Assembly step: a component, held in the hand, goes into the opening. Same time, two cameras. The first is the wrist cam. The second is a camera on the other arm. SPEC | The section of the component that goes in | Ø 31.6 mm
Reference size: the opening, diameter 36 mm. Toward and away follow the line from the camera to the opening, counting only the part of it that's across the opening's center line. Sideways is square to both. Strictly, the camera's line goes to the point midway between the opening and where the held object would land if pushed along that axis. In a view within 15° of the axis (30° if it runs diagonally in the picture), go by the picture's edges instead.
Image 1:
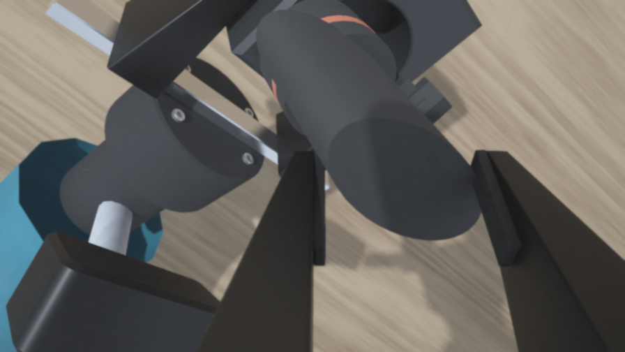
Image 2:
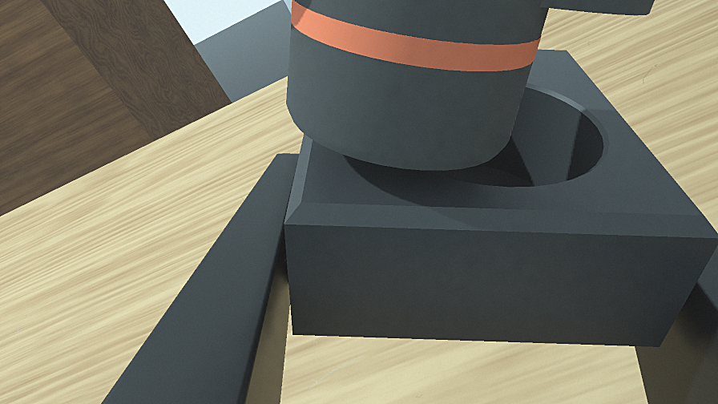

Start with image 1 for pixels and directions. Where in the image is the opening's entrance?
(356, 55)
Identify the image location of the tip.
(310, 49)
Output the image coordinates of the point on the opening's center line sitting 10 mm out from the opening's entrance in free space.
(366, 72)
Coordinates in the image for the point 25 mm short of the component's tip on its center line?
(346, 97)
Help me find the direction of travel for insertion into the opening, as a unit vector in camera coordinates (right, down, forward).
[-0.23, -0.69, 0.68]
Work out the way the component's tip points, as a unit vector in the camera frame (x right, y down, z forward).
[-0.37, -0.67, 0.65]
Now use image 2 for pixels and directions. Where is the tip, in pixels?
(396, 121)
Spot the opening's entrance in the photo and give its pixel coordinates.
(484, 120)
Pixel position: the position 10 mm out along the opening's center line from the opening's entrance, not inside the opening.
(495, 59)
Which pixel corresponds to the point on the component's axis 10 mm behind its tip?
(408, 51)
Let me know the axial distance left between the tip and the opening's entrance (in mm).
3.3
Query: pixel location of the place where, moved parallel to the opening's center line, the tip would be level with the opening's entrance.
(395, 141)
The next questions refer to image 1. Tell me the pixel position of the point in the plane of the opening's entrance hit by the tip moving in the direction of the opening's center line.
(308, 43)
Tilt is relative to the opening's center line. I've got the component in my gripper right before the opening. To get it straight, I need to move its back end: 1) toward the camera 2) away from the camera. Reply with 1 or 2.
1
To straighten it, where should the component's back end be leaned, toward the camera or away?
It should be leaned toward the camera.
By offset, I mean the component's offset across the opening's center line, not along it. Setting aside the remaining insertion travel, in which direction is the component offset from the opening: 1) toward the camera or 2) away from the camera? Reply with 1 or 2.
1
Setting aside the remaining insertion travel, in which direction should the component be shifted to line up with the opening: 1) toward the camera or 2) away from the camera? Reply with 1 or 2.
2
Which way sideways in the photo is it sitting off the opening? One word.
left
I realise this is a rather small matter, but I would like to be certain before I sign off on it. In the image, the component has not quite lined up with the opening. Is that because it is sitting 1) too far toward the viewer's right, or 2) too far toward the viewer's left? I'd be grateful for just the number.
2
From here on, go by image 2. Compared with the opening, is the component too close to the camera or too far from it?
Too close
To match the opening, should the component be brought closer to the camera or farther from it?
Farther
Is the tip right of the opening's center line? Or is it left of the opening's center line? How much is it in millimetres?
13.0 mm left
